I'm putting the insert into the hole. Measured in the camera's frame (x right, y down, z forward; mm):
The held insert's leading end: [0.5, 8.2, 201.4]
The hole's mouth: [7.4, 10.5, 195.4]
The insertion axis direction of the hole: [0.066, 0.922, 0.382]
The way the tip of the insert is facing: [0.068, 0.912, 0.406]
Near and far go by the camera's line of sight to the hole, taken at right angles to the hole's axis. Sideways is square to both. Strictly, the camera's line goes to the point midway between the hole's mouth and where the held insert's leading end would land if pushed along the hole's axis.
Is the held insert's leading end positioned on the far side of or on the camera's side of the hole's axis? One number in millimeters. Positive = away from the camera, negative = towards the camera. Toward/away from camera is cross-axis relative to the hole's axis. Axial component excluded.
6.5

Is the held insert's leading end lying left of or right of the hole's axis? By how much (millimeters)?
Left, 6.8 mm

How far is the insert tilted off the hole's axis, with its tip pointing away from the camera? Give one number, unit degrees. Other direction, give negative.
1
